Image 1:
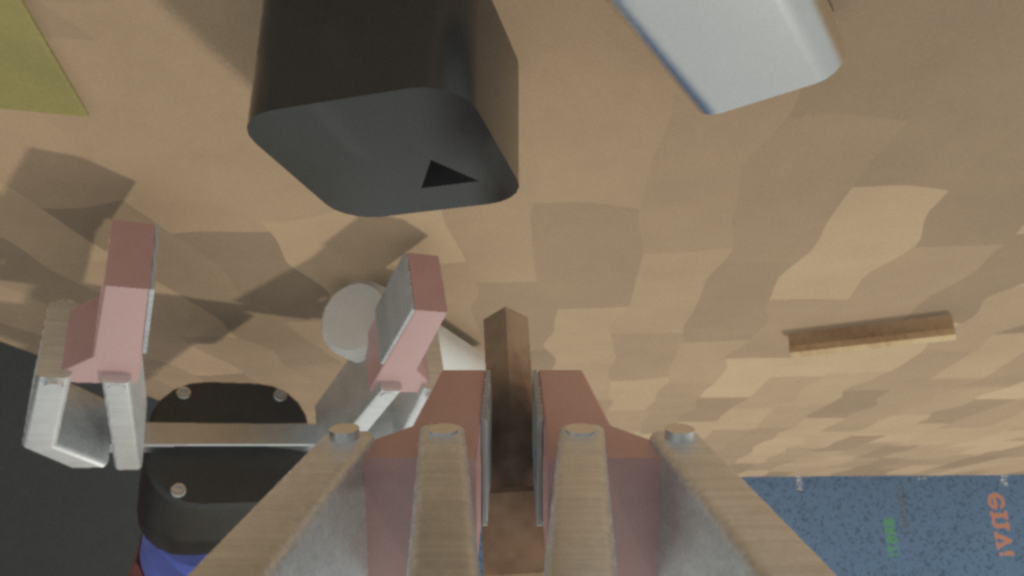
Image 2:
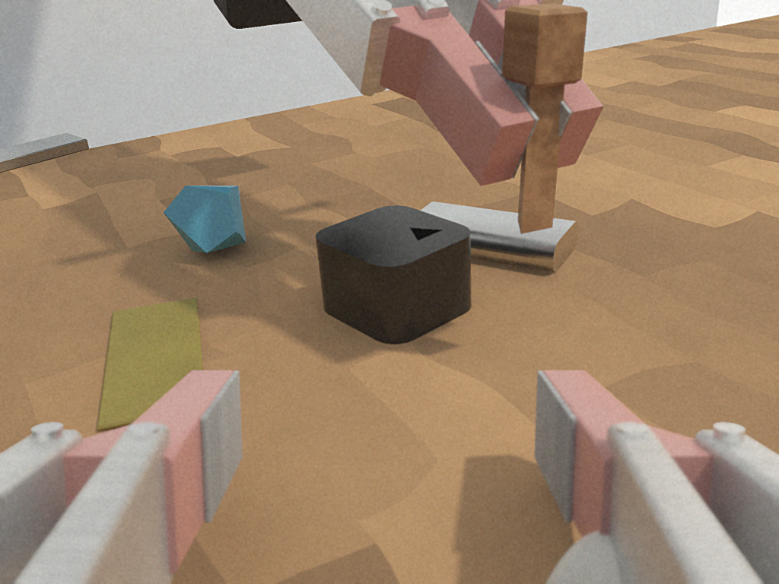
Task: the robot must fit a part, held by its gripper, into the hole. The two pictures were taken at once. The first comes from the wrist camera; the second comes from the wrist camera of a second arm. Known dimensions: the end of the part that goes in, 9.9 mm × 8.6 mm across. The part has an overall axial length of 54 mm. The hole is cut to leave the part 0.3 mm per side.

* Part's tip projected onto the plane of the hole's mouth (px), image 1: (505, 259)
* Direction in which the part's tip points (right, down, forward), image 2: [0.01, 0.90, 0.44]
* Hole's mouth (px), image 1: (443, 176)
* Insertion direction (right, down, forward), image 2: [0.06, 0.89, 0.45]
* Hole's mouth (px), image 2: (423, 232)
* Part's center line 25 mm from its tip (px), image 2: (537, 131)
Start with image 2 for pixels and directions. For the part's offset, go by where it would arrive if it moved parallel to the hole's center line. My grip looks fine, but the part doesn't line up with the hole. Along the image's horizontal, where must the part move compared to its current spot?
To the left of it.
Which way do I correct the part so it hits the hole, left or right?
left
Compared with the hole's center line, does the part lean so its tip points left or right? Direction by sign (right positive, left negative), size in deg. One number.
-3
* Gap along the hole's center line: 12.8 mm
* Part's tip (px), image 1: (505, 314)
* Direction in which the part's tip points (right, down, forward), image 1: [-0.05, -0.94, 0.33]
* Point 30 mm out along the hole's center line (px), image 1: (438, 343)
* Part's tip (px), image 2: (530, 227)
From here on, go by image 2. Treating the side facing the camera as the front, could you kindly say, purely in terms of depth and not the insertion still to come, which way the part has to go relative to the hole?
Toward the back
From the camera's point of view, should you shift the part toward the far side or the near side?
The far side
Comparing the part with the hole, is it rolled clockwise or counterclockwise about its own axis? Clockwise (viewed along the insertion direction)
Clockwise
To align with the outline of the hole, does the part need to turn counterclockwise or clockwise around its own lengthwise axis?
Counterclockwise
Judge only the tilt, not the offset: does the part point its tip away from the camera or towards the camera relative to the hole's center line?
Towards
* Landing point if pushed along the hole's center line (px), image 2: (529, 271)
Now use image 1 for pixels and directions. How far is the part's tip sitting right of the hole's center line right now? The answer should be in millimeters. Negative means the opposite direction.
12.4
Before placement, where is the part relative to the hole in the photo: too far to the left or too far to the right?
It's too far to the right.
